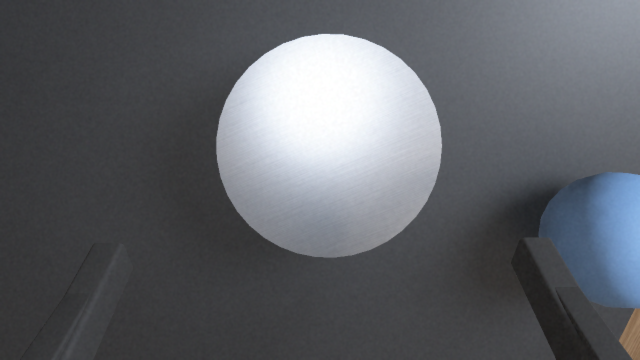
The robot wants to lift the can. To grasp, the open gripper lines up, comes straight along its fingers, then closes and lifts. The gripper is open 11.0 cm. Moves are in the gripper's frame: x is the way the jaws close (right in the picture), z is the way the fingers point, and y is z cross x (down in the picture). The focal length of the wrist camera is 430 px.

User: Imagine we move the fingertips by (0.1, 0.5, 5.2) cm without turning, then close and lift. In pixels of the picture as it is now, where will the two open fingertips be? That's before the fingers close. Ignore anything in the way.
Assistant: (180, 164) and (463, 160)

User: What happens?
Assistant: It's held firmly, and lifts cleanly.

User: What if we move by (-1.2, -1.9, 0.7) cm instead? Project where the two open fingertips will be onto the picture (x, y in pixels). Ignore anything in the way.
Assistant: (74, 187) and (479, 181)

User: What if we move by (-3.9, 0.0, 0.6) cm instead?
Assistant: (4, 241) and (373, 236)

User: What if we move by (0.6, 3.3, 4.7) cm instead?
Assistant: (203, 225) and (465, 221)

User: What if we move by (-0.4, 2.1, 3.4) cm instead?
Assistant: (166, 226) and (457, 222)

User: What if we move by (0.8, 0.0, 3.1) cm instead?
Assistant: (184, 187) and (505, 183)

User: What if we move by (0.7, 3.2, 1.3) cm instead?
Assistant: (186, 291) and (496, 287)

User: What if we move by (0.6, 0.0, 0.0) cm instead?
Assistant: (149, 255) and (534, 250)
